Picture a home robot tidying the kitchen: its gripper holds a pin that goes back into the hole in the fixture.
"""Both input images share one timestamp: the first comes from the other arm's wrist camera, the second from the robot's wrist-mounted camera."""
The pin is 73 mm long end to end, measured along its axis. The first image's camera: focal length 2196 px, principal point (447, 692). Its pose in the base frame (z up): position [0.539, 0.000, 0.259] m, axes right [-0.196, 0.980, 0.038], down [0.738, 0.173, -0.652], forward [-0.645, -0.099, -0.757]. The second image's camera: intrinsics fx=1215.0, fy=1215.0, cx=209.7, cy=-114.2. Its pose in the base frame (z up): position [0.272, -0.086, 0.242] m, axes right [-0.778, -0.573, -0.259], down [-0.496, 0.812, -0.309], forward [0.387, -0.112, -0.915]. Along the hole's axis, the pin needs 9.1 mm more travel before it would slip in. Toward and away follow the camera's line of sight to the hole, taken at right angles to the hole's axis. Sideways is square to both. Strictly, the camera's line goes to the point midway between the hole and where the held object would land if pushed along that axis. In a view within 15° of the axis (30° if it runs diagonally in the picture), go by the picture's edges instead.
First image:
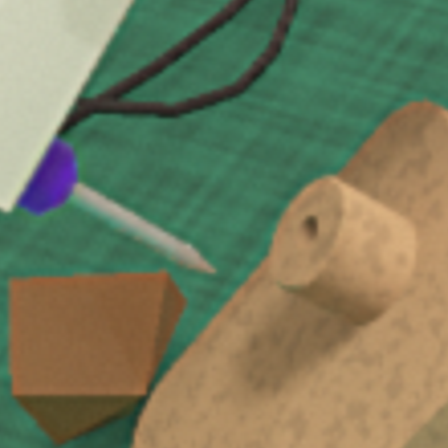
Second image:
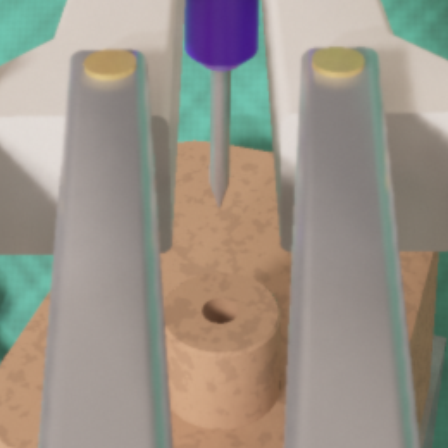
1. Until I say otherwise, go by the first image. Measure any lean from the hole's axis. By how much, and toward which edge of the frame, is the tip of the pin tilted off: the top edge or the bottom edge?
2.2° toward the bottom edge

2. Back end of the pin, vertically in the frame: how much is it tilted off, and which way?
2.2°, up

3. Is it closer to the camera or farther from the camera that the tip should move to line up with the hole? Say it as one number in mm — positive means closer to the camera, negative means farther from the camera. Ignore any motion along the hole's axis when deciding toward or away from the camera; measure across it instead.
+2

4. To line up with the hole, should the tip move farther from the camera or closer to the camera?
Closer

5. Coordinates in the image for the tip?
(213, 271)

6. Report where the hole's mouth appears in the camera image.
(306, 232)

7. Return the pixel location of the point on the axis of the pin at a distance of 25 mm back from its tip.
(58, 183)

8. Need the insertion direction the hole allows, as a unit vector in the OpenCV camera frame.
[0.73, 0.29, 0.62]

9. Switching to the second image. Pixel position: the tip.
(219, 206)

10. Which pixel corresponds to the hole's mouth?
(220, 310)

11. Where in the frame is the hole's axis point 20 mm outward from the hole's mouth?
(218, 186)

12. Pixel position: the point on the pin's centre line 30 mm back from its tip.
(221, 20)

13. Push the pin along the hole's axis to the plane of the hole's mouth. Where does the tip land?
(220, 259)

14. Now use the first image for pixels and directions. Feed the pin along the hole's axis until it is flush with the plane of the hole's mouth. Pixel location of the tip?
(266, 299)
